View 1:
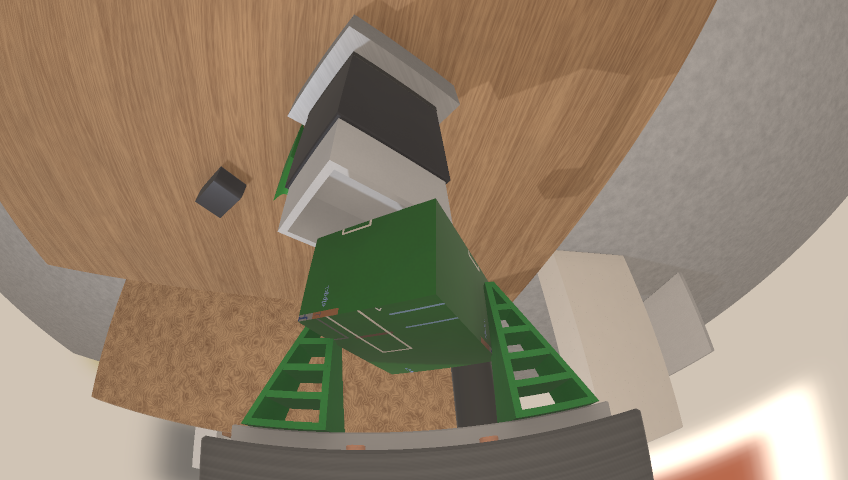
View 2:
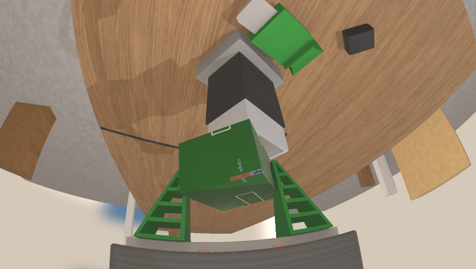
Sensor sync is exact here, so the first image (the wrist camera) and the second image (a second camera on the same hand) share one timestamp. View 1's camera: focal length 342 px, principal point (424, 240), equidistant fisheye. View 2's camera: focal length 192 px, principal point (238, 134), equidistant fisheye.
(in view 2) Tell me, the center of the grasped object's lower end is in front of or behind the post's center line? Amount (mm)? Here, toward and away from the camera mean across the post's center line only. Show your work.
View 2: leading end at (229, 151), post at (249, 150)
View 1: leading end at (411, 264), post at (363, 228)
Let g be the gap along the axis, d the offset away from view 2's camera, and s the offset to the right in view 2
s ≈ -14.8 mm
In view 2 it looks -0.6 mm out along the axis: 0.87 g + 0.5 d + 0.03 s = -0.6
In view 1 it looks 12.6 mm out along the axis: 0.76 g - 0.61 d + 0.21 s = 12.6
Solving: g = 8.5 mm, d = -15.1 mm
Answer: In front, 15.1 mm
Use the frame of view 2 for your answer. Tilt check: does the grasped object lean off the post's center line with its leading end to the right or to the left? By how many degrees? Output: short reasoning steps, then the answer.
Leading end at (229, 151)
30 mm back along its center line: (236, 193)
If it were straight, that would be at (231, 193)
The difference has a component of 4.5 px to the right
At about 1.61 px/mm, that's 4.5 / 1.61 = 2.8 mm
Its tail end leans asin(2.8 / 30) = 5° that way, so its leading end points to the left
Answer: Left, 5°
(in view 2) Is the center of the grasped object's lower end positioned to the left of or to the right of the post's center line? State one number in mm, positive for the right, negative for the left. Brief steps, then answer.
Leading end at (229, 151), post at (249, 150)
Gap along the axis ≈ 8.5 mm
Pushed straight on, it lands at (229, 141)
Its miss has a component of 19.7 px to the left
Scale that way ≈ 1.34 px/mm
Offset = 19.7 / 1.34 = 14.7 mm
Answer: -14.7
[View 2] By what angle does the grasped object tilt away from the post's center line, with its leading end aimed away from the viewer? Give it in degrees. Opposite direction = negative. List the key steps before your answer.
If it were straight, the grasped object would be seen about 60° from end-on
It's seen about 61° from end-on
Its tail end leans 61 - 60 = 1° away from the viewer, so its leading end points toward the viewer
Answer: -1
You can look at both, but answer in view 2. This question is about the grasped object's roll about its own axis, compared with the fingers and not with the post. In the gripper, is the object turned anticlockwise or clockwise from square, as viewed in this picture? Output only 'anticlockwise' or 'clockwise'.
anticlockwise
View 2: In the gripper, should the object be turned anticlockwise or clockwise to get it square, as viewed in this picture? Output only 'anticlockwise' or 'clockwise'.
clockwise
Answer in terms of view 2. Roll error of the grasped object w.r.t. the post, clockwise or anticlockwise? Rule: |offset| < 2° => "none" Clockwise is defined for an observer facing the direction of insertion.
Clockwise
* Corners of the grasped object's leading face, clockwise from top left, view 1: (317, 237), (435, 197), (491, 286), (396, 307)
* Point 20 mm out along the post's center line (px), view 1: (361, 274)
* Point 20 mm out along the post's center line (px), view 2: (252, 173)
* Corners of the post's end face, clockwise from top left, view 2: (207, 149), (248, 124), (288, 151), (250, 168)
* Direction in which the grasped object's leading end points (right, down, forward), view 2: [-0.16, -0.81, 0.56]
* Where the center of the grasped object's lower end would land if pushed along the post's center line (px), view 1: (410, 246)
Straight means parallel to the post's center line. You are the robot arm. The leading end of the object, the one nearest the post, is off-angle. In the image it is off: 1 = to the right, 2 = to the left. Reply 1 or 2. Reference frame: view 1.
1
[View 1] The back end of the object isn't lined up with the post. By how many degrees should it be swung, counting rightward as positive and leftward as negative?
+5°
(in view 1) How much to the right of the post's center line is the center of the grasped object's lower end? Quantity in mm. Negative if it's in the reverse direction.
+17.9
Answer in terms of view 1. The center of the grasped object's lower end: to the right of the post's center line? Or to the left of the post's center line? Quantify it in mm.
Right, 17.9 mm
